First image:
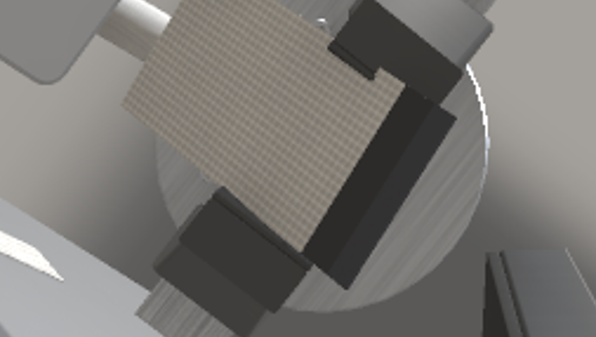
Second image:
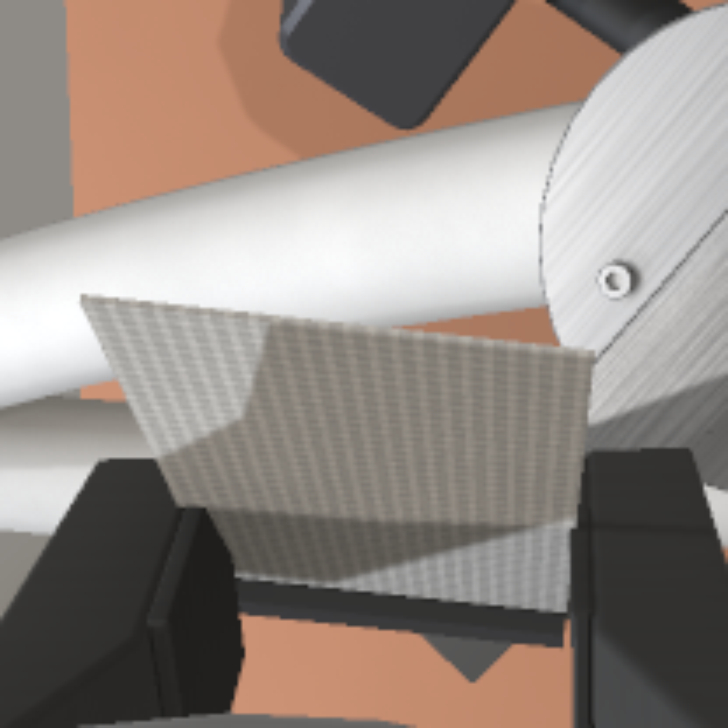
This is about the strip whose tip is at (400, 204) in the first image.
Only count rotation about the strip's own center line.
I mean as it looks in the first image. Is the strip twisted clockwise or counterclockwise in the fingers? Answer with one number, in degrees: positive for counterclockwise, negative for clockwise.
6.9
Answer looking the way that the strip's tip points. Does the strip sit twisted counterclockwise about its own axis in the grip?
no
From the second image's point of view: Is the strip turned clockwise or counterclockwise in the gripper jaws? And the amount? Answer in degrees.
6.9° clockwise
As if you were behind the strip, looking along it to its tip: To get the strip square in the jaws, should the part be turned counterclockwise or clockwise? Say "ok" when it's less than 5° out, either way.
counterclockwise
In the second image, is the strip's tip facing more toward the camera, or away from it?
away
